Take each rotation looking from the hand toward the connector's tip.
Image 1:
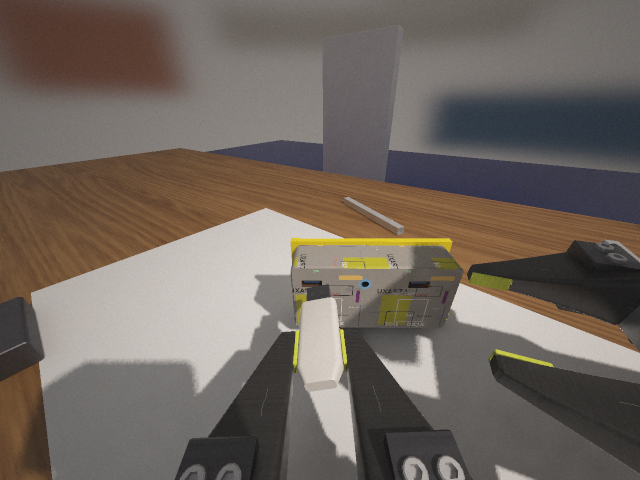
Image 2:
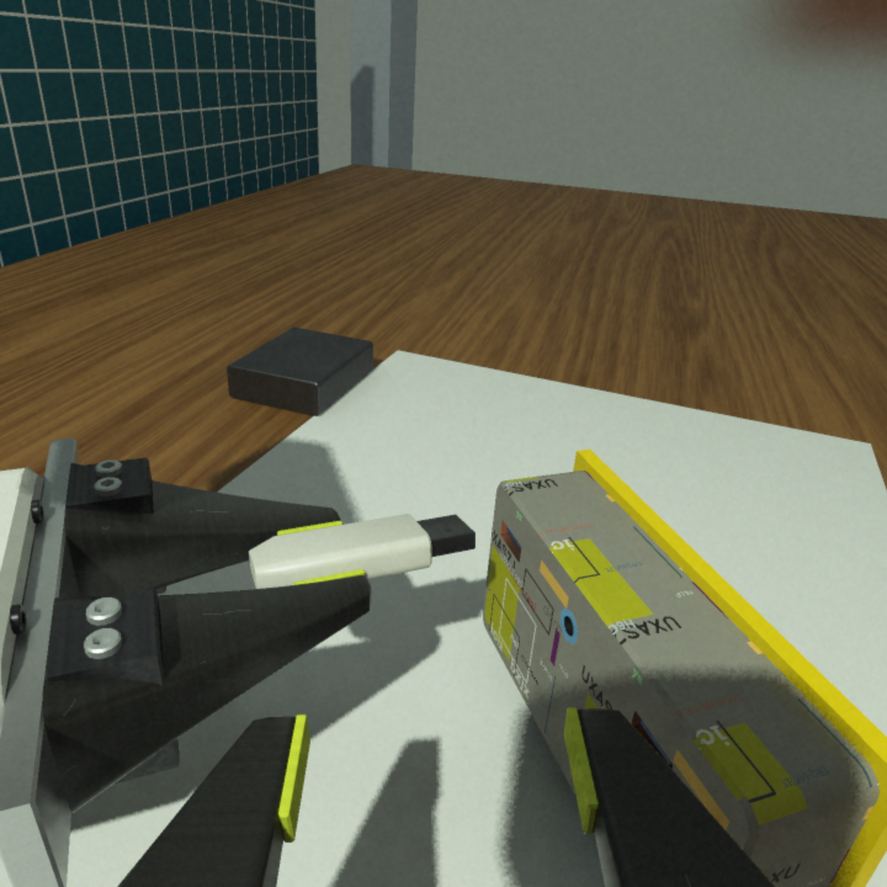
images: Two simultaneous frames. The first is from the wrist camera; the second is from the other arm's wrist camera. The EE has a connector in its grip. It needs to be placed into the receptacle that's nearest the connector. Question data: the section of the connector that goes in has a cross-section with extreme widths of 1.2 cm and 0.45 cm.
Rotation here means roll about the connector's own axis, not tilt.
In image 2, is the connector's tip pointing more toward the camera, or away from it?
Away
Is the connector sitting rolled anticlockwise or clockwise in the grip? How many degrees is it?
12° anticlockwise
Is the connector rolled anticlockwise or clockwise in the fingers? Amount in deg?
12° anticlockwise
